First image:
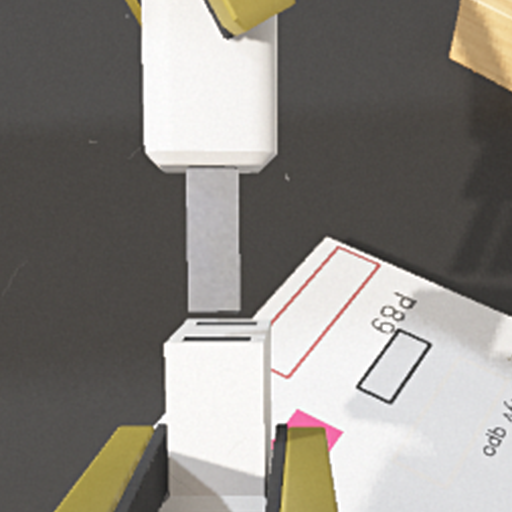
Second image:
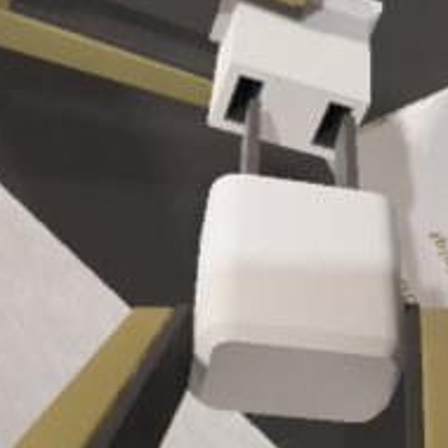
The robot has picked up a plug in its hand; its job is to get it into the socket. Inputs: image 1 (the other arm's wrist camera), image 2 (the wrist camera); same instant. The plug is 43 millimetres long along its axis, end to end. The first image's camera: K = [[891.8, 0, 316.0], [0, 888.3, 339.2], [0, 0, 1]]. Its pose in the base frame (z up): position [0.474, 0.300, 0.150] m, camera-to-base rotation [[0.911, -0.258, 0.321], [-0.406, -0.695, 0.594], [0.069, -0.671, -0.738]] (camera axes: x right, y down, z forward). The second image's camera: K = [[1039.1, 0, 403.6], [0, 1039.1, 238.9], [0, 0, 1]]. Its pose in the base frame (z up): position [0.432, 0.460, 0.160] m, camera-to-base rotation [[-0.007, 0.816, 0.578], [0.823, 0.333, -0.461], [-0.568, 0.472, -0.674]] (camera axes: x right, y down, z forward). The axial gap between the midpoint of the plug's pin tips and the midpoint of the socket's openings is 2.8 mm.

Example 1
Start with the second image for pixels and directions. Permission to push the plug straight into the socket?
No. Tilt the plug's back end 2 degrees left, pivoting on its tip. Roll it 7 degrees clockwise, as seen from its back end. Move the plug 1 mm left and 1 mm to the far side. Then guide it straight in.
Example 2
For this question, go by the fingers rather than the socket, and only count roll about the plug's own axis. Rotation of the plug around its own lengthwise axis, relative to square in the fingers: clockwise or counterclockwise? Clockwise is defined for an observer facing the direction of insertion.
Clockwise
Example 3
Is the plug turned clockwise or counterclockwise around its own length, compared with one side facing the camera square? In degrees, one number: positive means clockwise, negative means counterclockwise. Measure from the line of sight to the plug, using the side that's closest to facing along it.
11
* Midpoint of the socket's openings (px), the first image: (222, 330)
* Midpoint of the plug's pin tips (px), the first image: (213, 308)
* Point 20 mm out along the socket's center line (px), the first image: (219, 175)
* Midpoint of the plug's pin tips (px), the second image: (298, 123)
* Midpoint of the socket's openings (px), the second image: (288, 113)
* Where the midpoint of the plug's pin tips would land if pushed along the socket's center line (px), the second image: (299, 110)
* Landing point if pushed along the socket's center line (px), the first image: (214, 329)
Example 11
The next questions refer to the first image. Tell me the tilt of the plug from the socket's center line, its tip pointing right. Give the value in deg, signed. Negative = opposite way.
0
